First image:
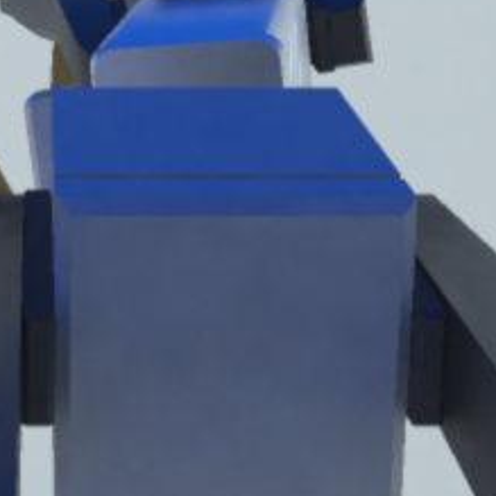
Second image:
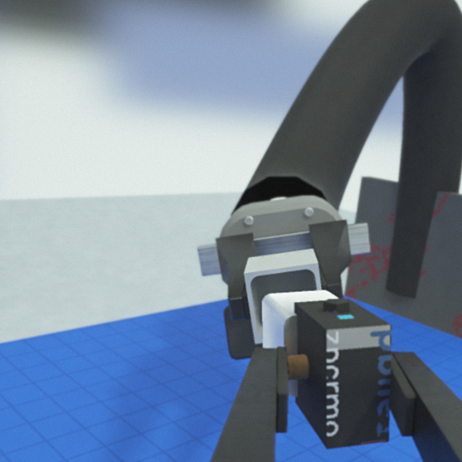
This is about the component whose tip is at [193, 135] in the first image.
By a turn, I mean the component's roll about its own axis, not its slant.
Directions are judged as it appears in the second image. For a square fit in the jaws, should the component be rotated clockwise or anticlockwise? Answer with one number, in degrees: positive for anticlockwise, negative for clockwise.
-3
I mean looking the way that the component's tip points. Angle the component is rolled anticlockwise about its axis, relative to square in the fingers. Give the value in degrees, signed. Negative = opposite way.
3
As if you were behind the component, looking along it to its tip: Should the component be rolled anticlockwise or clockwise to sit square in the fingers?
Clockwise
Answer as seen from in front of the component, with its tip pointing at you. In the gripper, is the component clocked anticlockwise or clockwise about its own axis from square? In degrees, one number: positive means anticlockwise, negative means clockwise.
-3
